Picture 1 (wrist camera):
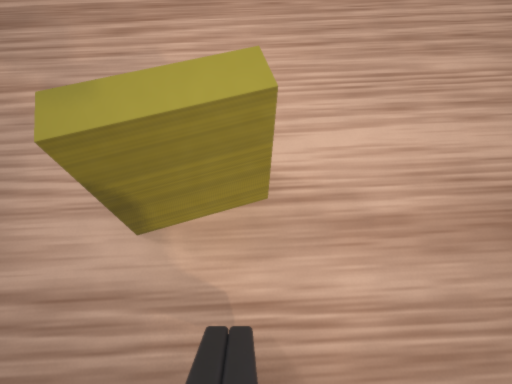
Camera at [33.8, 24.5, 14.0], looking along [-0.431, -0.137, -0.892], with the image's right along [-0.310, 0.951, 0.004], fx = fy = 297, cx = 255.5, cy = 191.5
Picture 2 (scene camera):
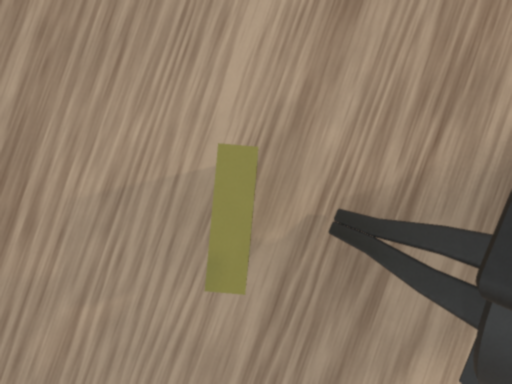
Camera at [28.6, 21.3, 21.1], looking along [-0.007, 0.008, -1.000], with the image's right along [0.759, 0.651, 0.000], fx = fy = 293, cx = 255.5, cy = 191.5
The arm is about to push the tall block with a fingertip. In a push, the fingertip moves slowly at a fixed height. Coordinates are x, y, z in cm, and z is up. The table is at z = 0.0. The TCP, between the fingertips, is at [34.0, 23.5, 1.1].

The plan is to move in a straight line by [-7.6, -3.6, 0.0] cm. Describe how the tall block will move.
It slides, and turns counterclockwise by about 45° (seen from above).

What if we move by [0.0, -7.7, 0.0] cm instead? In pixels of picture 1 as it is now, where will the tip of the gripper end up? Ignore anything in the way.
[59, 275]
